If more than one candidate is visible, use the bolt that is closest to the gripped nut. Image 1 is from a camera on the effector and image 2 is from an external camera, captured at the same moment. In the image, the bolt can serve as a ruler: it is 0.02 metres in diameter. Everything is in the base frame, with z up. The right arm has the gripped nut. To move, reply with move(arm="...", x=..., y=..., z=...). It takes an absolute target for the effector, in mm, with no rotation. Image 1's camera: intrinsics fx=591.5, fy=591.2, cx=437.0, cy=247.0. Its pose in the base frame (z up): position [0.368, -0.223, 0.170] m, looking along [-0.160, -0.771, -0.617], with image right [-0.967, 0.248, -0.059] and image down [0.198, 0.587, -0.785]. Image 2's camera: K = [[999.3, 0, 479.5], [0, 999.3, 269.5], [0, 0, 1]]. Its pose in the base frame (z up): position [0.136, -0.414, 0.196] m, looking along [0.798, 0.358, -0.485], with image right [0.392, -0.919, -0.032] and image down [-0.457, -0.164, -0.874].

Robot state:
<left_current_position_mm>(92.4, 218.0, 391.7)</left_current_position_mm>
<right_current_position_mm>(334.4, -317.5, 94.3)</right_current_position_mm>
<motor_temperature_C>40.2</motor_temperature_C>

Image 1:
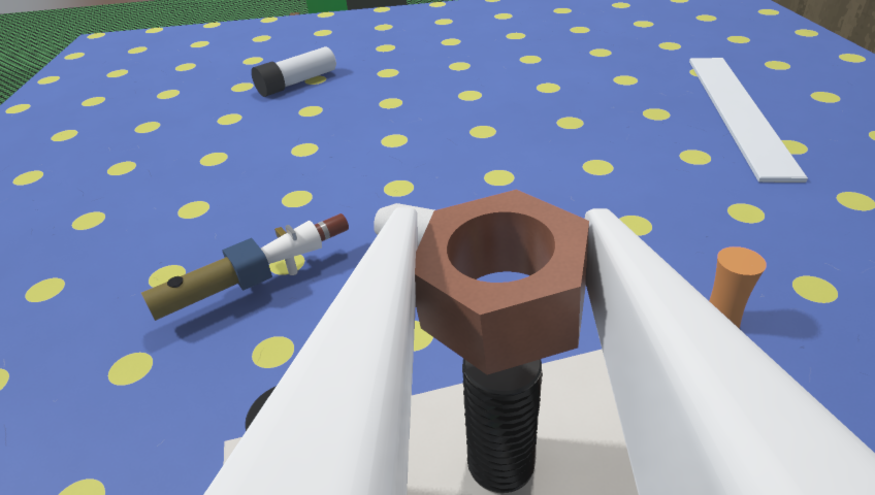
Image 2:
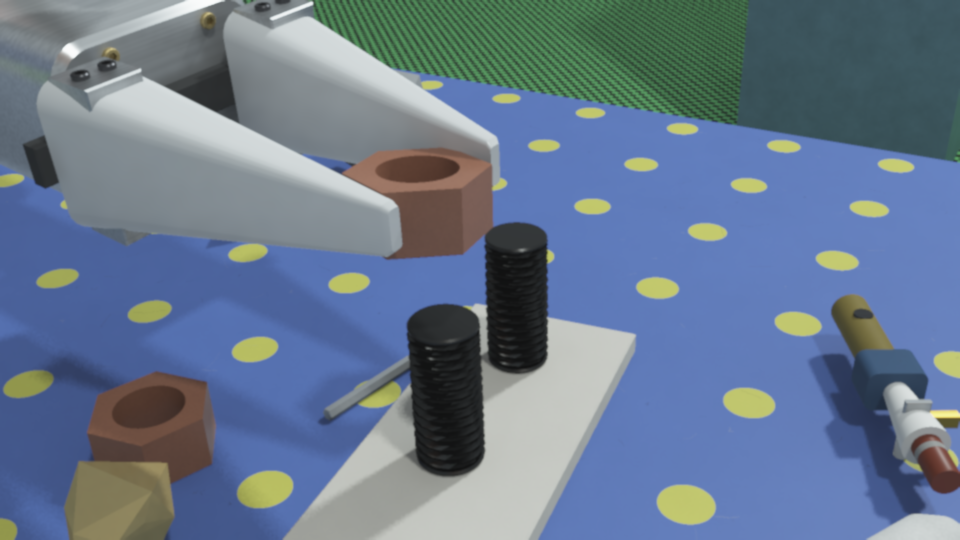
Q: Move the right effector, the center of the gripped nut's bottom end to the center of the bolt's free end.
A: move(arm="right", x=332.8, y=-323.0, z=70.0)

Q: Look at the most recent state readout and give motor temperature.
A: 40.2 C

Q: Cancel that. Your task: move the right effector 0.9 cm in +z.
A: move(arm="right", x=334.4, y=-317.5, z=103.3)
